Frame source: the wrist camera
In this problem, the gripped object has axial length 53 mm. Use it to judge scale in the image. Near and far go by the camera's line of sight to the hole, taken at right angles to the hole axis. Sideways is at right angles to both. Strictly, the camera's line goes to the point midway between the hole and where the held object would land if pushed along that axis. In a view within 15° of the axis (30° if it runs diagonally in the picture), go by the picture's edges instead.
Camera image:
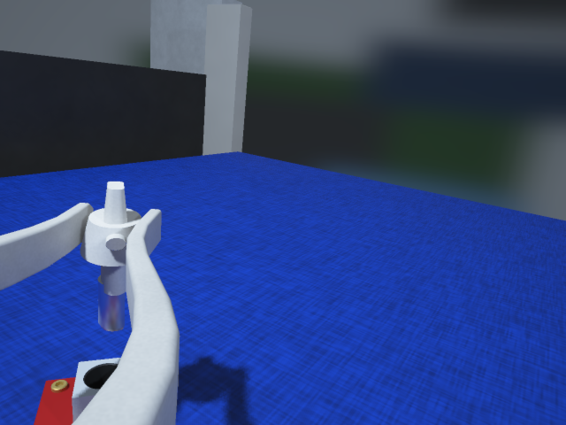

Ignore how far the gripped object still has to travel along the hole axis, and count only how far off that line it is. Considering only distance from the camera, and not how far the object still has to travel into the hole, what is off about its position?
It is too far from the camera
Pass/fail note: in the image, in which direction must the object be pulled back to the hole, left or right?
Left
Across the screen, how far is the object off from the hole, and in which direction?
3.5 mm to the right
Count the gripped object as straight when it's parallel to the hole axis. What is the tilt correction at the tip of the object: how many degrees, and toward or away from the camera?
2° toward the camera
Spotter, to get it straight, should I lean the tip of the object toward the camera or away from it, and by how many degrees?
Toward the camera, 2°
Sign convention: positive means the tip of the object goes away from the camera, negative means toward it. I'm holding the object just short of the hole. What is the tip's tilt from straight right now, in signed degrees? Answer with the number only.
2
